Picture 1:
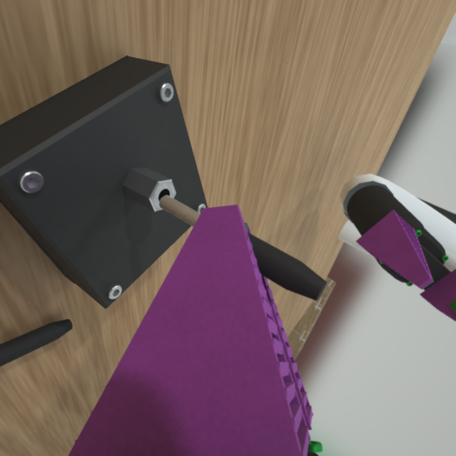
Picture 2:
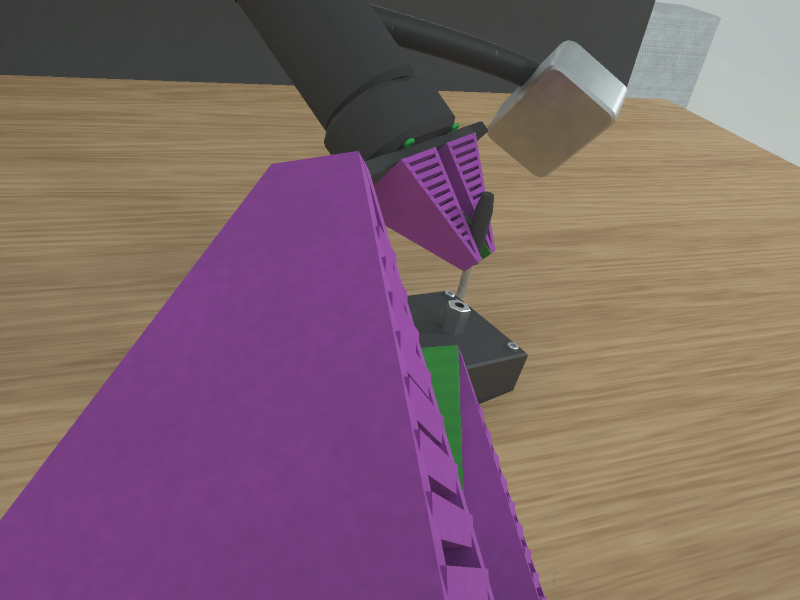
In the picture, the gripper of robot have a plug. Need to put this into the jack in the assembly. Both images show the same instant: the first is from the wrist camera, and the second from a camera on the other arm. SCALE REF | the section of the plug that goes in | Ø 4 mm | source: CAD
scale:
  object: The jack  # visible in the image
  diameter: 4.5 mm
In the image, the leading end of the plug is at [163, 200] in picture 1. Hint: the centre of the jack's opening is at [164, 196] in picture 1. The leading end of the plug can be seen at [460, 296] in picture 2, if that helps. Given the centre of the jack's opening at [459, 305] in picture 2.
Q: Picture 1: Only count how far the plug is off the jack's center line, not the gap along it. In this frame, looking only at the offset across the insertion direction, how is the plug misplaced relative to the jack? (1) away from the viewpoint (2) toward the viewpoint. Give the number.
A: 2
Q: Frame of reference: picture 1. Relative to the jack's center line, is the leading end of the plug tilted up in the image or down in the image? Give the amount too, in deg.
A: 3 degrees up
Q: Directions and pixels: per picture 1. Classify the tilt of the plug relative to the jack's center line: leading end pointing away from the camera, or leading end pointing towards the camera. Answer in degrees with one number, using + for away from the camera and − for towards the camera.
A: -6
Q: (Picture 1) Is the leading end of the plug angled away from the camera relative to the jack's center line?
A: no
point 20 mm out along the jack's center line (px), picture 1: [216, 221]
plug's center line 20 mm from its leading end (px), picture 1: [219, 232]
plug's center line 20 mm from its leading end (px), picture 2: [471, 256]
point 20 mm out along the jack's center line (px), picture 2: [473, 264]
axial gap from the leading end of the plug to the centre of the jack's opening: 2.9 mm
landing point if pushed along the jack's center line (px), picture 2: [458, 301]
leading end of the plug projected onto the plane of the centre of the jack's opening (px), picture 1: [156, 197]
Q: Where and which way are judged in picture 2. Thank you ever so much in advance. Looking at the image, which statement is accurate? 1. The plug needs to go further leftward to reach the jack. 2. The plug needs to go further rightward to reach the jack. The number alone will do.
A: 2
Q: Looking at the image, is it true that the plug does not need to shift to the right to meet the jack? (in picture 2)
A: No
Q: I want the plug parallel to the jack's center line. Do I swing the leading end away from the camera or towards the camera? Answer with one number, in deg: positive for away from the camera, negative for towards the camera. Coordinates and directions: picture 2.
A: -5
